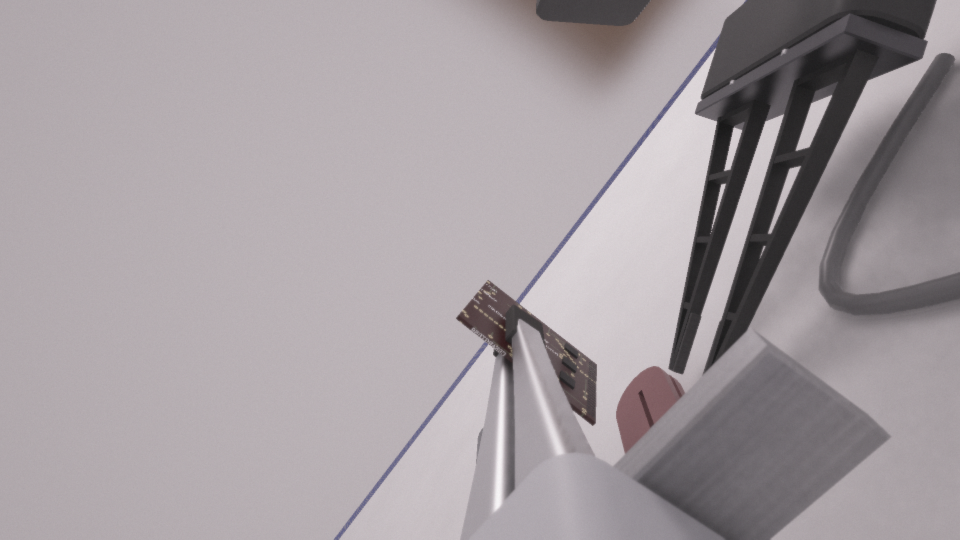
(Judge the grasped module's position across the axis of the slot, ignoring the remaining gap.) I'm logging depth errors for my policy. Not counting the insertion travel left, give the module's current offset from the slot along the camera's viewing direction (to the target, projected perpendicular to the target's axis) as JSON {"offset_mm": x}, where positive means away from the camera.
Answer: {"offset_mm": -5.1}

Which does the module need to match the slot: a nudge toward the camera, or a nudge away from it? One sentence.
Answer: It needs a nudge away from the camera.

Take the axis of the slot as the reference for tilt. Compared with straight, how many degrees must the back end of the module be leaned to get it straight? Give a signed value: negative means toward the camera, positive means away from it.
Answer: -6°

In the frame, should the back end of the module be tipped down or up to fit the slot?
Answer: down

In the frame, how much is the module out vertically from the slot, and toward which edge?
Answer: 2.4 mm, toward the bottom edge
